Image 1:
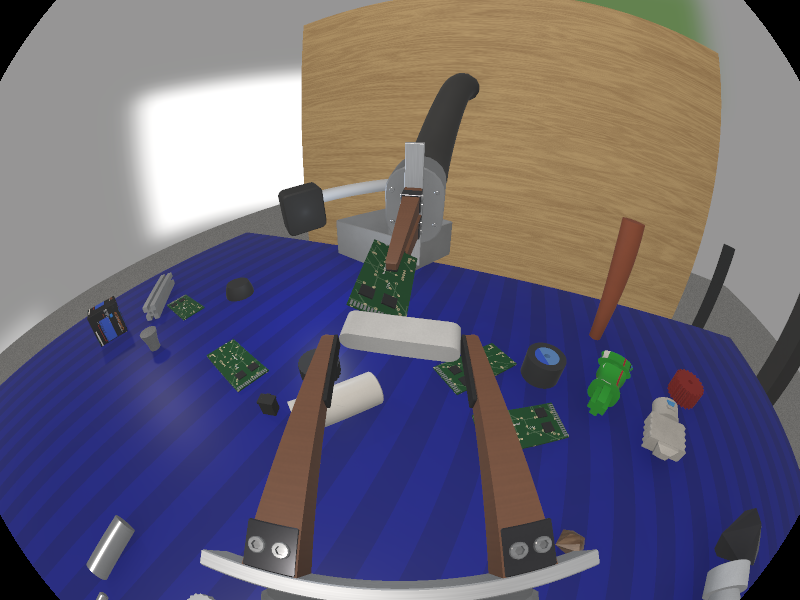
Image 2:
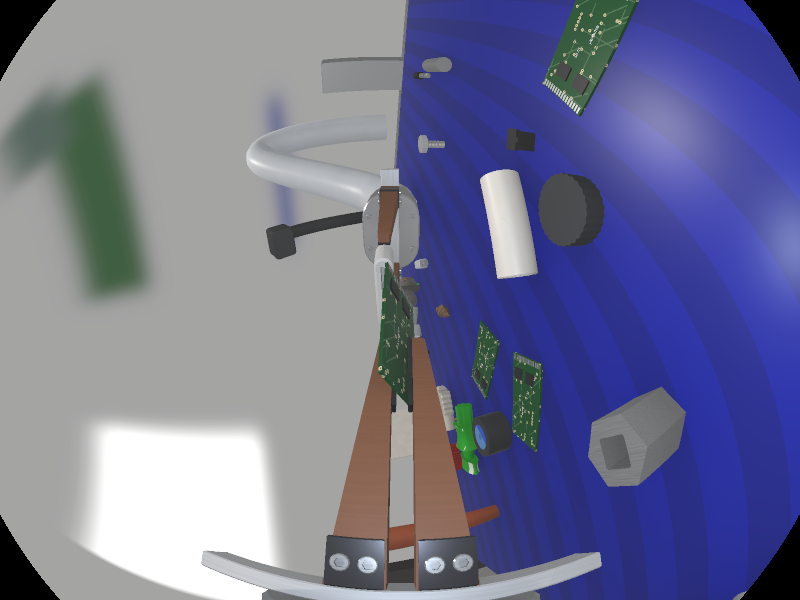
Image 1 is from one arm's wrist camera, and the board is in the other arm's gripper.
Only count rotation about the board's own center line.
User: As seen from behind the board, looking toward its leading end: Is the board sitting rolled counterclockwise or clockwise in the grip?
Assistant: counterclockwise
